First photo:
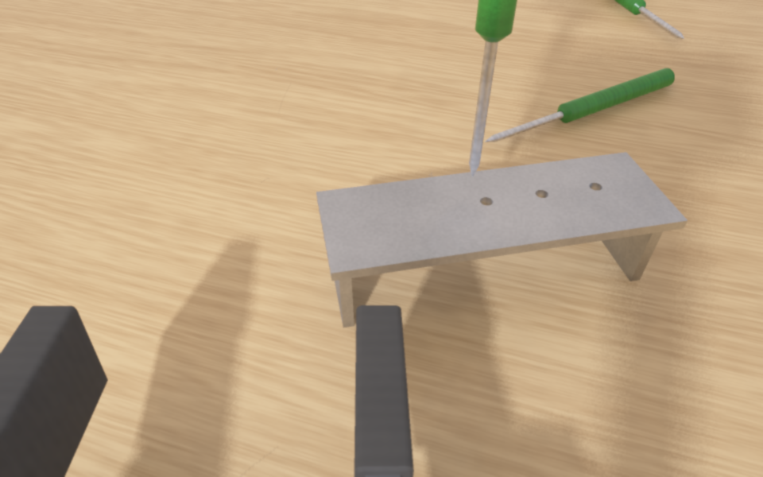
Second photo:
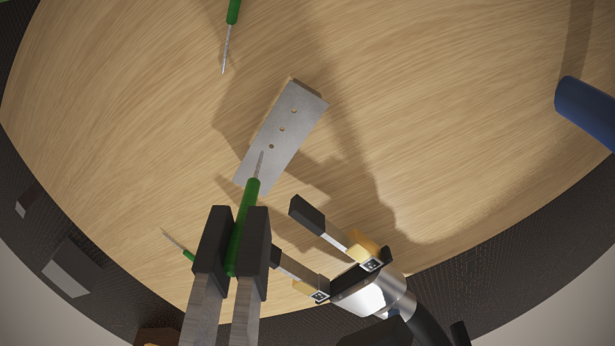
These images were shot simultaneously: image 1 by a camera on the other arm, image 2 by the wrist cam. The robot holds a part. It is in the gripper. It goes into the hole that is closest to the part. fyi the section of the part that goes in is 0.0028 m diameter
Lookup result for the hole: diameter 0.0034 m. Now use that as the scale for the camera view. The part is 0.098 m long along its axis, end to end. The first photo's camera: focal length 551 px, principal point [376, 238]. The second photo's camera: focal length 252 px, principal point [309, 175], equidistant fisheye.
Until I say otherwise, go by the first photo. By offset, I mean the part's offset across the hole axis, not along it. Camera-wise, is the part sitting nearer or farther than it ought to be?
farther

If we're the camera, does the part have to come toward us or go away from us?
toward us

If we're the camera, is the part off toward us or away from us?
away from us

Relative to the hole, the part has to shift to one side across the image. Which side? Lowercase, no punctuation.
right

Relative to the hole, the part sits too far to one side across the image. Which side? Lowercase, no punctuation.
left
